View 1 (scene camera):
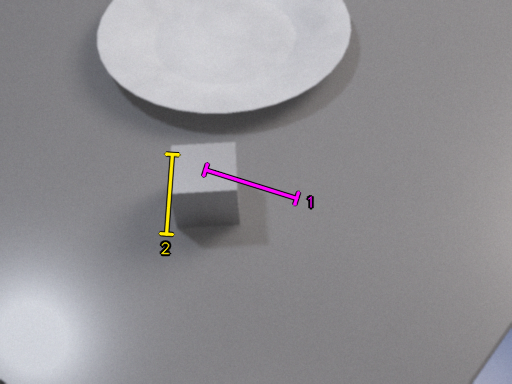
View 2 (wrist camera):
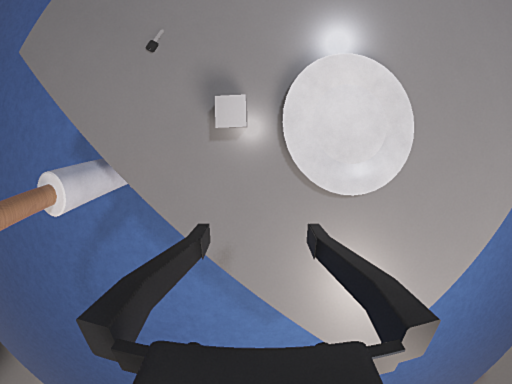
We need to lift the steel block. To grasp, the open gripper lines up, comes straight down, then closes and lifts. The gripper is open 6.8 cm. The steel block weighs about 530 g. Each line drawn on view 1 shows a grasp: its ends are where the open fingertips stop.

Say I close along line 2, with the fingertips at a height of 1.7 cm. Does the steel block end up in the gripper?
Yes.

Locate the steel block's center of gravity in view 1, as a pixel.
(206, 185)
